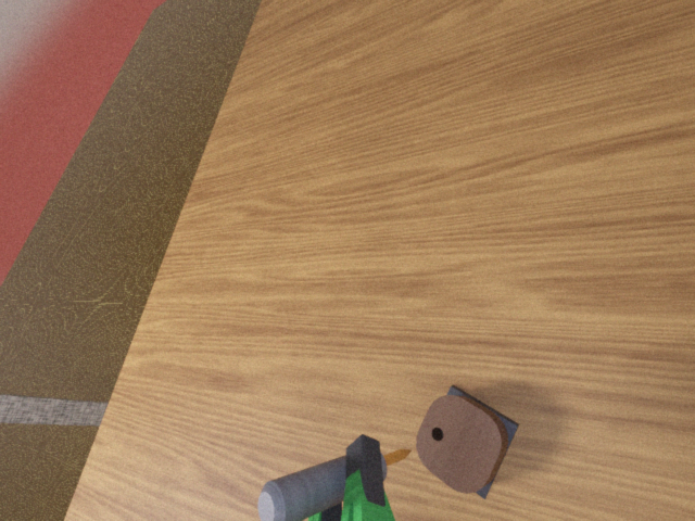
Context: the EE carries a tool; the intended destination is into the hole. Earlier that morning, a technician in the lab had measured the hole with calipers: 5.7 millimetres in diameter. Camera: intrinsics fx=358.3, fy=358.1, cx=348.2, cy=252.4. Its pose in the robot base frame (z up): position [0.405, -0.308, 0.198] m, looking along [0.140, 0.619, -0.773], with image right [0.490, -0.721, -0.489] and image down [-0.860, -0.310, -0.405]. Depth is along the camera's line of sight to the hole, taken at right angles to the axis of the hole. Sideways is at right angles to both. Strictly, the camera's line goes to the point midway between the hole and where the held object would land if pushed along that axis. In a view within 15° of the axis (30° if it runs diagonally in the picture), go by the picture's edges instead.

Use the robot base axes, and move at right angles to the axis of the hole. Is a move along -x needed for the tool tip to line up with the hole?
no
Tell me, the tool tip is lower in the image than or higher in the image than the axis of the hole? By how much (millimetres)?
lower, 4.0 mm
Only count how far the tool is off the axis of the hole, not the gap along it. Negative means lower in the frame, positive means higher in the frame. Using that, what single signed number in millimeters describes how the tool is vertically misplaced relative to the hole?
-4.0 mm
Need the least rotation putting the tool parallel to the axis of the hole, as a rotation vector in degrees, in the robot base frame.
[7, 14, 0]
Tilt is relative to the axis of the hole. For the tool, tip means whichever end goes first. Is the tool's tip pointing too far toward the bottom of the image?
No
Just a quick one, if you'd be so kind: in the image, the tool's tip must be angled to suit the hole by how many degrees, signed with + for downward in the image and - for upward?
+5°
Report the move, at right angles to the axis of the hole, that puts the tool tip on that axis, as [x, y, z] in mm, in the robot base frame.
[3.9, 1.7, 0.3]
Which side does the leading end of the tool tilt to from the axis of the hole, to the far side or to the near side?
near side
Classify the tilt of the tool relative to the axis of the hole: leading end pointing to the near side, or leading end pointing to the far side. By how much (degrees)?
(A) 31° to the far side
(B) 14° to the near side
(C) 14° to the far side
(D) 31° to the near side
B
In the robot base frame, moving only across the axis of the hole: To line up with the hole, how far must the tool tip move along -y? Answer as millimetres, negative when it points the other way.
-1.7
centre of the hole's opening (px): (437, 434)
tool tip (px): (410, 450)
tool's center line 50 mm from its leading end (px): (311, 490)
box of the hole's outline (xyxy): [431, 427, 443, 441]
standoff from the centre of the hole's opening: 30.4 mm
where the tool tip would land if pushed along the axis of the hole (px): (436, 444)
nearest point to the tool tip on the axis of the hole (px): (411, 438)
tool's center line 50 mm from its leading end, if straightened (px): (341, 466)
